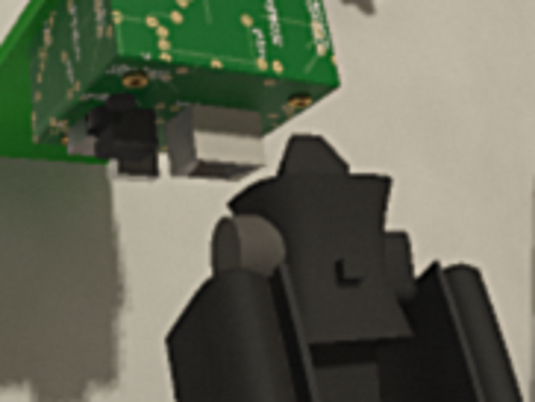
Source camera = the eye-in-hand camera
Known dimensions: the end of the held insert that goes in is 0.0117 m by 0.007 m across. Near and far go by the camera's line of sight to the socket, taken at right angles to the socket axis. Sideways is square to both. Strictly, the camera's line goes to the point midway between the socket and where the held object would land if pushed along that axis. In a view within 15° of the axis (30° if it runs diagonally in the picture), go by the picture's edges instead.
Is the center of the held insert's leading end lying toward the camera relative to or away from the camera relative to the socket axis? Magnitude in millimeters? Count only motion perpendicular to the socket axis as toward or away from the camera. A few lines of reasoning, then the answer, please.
Tip at [301, 137], socket at [218, 170]
Gap along the axis ≈ 1.8 mm
Pushed straight in, it lands at [299, 127]
Its miss has a component of 31.8 px toward the camera
Scale that way ≈ 1.94 px/mm
Offset = 31.8 / 1.94 = 16.4 mm
So: 16.4 mm toward

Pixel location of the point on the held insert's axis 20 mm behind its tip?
[319, 264]

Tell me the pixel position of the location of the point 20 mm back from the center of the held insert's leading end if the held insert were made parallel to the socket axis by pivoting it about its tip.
[318, 265]

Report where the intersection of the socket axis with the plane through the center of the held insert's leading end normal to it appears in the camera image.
[219, 180]
